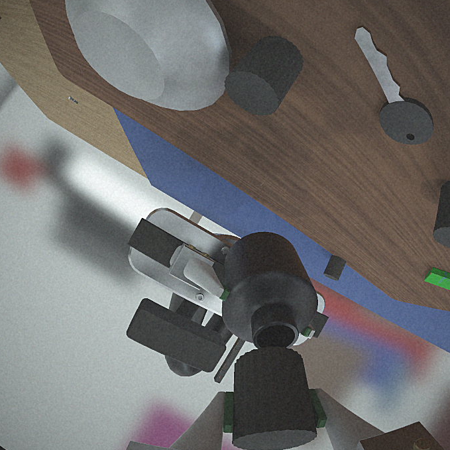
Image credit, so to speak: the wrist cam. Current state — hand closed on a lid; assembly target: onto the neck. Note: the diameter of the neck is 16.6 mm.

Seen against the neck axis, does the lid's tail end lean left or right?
left
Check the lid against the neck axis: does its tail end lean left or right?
left
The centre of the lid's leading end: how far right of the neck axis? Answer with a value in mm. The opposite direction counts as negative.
-4.0
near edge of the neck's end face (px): (273,322)
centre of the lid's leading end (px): (268,366)
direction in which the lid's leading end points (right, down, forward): [0.02, -0.40, 0.92]
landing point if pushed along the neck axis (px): (266,346)
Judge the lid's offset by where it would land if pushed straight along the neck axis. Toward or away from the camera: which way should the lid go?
Toward the camera
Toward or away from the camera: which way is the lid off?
Away from the camera
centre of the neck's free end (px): (276,338)
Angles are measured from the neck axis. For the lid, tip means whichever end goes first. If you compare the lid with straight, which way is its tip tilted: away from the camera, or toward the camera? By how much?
Toward the camera, 3.6 degrees
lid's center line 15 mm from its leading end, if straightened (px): (273,403)
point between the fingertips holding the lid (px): (270,395)
